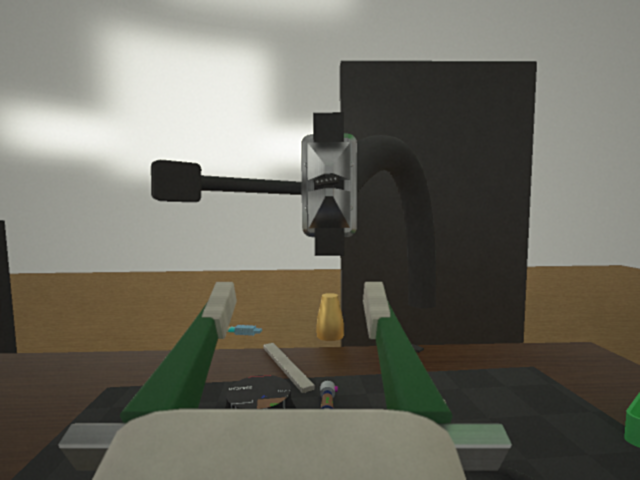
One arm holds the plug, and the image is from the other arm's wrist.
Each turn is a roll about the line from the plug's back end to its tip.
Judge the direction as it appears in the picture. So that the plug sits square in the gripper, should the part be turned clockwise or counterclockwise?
clockwise
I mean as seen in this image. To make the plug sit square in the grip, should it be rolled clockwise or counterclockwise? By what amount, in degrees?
8 degrees clockwise
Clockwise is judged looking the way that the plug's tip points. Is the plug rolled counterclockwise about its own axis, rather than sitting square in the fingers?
no
